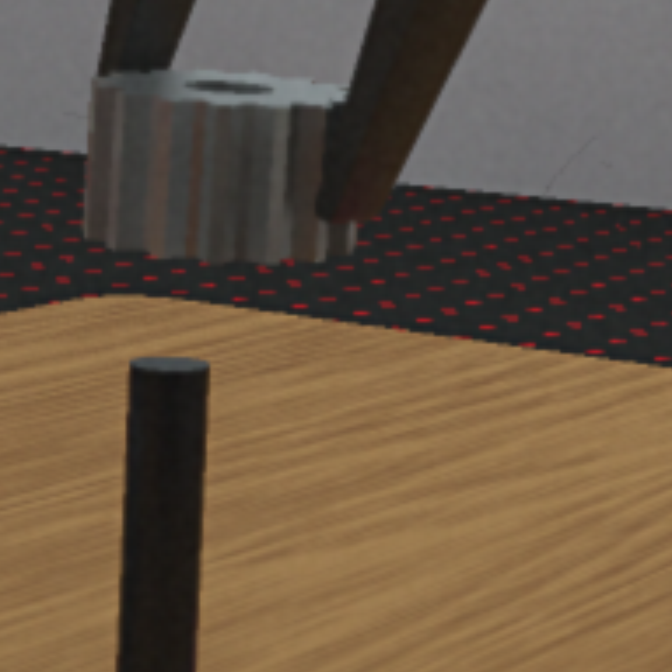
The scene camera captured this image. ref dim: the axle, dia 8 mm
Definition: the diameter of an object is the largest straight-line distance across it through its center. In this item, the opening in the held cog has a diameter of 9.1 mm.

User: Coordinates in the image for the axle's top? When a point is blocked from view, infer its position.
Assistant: (169, 363)
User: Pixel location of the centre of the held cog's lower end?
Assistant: (219, 238)
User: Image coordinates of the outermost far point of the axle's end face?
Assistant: (170, 356)
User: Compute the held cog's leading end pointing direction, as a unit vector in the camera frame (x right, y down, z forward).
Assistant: [-0.07, 0.99, 0.09]
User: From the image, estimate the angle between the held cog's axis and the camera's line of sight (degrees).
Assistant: 80.0
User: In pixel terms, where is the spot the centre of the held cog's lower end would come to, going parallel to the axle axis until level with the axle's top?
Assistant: (213, 362)
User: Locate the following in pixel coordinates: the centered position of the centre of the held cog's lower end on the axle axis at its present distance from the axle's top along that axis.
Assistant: (175, 238)
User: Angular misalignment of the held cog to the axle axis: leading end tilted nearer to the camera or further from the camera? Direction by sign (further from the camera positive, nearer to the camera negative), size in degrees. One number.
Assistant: 2.1
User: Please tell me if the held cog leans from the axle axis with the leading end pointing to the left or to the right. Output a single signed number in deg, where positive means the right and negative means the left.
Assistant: -1.0
